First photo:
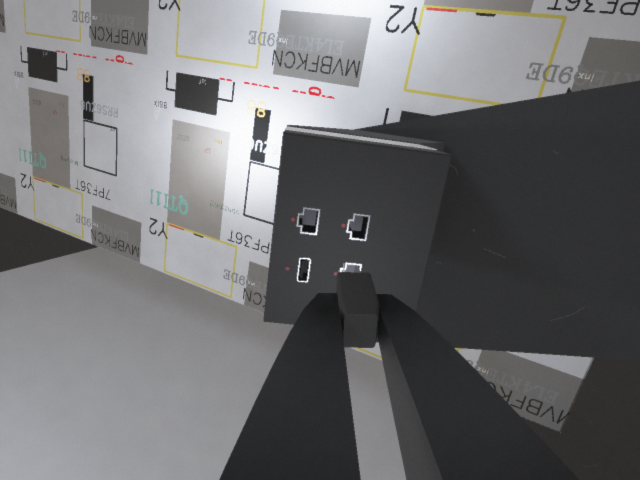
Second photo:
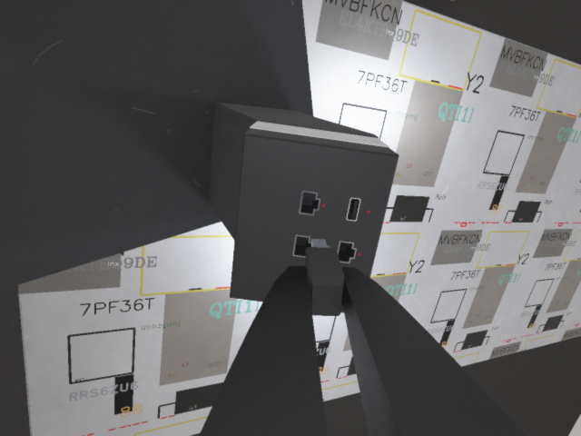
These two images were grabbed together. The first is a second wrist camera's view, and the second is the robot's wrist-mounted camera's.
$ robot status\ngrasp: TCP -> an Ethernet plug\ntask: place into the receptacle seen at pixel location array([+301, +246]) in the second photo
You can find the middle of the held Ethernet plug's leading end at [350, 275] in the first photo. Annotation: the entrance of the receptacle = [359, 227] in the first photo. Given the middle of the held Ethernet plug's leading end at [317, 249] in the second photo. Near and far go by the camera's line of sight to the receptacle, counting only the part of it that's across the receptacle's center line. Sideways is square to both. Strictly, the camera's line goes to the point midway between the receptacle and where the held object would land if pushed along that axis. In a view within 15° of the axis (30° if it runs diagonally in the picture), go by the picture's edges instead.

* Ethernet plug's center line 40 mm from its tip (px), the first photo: [358, 321]
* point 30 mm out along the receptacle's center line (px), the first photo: [368, 245]
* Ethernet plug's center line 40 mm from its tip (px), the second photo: [325, 292]
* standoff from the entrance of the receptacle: 32 mm
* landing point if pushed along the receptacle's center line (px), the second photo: [315, 225]
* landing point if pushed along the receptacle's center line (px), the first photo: [343, 251]
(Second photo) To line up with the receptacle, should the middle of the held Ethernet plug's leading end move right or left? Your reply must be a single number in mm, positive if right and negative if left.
-9
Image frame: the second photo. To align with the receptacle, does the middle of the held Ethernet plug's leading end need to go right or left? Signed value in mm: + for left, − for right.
+9
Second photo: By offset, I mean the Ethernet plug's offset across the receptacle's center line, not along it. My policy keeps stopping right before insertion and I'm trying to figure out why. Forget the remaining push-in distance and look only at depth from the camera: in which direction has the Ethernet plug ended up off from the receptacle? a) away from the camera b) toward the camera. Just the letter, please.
b
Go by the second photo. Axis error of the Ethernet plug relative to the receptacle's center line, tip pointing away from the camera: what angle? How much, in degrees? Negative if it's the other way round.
+1
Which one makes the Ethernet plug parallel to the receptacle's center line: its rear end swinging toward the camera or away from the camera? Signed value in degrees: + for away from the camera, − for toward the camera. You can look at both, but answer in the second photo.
+1
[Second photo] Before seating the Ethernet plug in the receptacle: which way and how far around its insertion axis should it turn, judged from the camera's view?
clockwise 6°
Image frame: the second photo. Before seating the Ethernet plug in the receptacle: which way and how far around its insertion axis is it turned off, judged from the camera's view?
counterclockwise 6°
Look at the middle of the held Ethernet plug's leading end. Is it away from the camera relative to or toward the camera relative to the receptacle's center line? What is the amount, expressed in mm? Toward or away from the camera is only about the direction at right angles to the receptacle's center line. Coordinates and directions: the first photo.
away, 9 mm
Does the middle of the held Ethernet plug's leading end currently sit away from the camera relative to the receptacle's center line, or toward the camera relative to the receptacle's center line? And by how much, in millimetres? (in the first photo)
away, 9 mm
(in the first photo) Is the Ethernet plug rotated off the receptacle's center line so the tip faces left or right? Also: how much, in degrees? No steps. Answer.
right, 2°
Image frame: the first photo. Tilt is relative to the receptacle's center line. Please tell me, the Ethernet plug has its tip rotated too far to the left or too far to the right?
Too far to the right.
